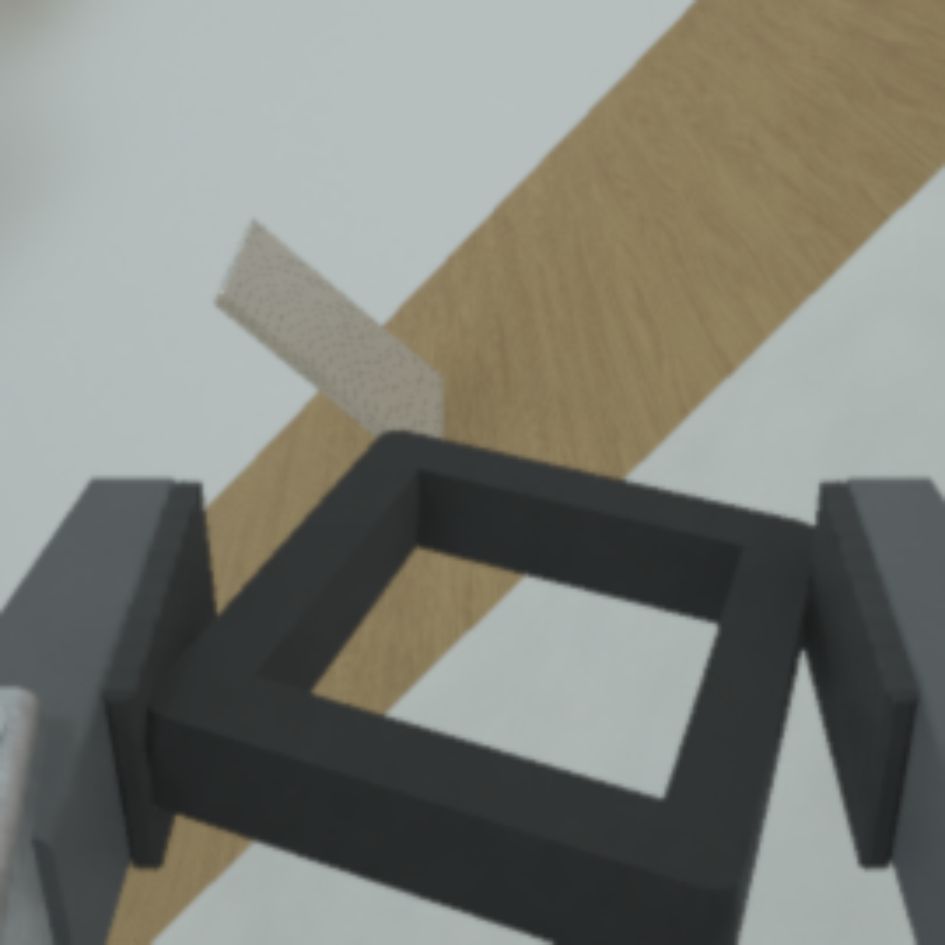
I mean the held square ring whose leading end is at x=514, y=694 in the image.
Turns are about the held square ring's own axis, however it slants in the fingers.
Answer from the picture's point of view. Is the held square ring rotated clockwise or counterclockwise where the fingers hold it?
clockwise
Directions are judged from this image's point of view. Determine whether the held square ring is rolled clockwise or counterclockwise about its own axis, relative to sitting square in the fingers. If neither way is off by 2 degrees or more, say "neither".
clockwise
